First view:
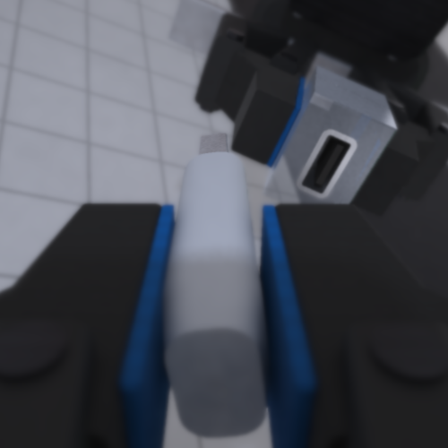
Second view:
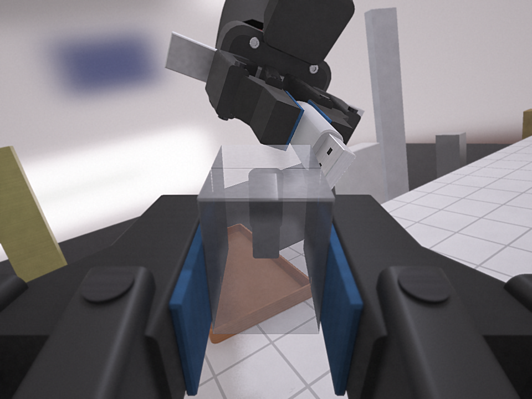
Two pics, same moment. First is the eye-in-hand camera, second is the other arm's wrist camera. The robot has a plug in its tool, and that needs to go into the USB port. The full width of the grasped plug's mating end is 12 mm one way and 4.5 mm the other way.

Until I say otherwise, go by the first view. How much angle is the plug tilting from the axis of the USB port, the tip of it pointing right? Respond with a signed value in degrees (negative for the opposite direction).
-10.7

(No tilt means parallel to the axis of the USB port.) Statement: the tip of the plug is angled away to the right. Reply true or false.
false

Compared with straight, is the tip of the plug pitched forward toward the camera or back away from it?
The tip is pitched back away from the camera.

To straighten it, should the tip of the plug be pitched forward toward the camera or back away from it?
The tip should be pitched forward toward the camera.

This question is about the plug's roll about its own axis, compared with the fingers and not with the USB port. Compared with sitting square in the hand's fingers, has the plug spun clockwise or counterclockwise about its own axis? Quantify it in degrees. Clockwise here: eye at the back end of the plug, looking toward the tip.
7.9° counterclockwise

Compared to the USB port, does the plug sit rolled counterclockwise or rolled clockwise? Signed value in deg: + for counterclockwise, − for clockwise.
29.4

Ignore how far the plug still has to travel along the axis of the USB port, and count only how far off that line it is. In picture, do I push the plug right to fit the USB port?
Yes

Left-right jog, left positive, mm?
-19 mm

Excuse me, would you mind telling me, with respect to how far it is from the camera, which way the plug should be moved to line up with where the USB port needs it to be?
Farther from the camera

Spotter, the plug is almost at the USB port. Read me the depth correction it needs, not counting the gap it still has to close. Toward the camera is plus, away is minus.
-4 mm

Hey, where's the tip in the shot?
(218, 166)

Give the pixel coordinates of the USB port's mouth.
(325, 165)

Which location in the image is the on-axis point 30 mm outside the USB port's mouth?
(325, 245)

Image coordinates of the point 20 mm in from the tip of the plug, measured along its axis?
(218, 222)

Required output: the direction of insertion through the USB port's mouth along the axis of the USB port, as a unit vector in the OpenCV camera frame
[0.20, -0.46, 0.86]

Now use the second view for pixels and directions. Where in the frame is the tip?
(337, 171)

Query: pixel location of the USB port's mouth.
(266, 200)

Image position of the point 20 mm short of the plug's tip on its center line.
(315, 142)

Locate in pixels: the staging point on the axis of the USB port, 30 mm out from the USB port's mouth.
(266, 155)

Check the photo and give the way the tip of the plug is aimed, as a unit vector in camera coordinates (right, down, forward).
[0.16, 0.55, -0.82]

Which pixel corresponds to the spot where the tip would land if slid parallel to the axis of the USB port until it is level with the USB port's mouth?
(356, 203)

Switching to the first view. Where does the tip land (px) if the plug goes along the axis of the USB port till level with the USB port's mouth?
(236, 129)
